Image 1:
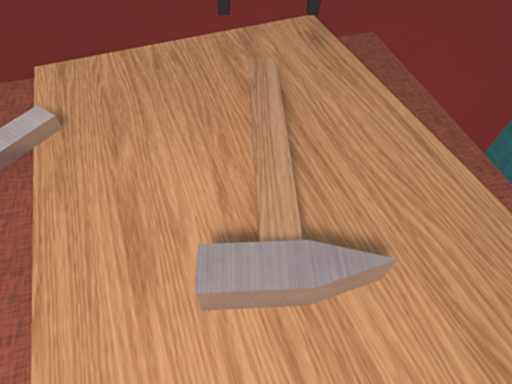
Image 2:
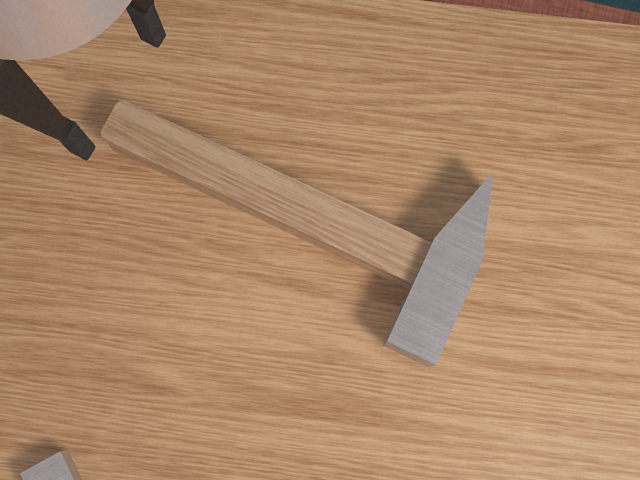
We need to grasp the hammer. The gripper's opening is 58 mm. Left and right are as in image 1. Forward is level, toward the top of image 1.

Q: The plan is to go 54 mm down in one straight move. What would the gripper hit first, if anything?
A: Nothing
